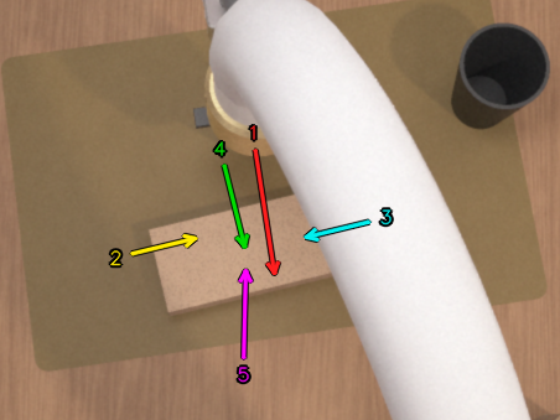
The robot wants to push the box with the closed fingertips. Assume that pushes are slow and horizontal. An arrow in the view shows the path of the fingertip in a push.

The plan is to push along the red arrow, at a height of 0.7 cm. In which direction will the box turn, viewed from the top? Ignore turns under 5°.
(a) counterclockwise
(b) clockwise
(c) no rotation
b
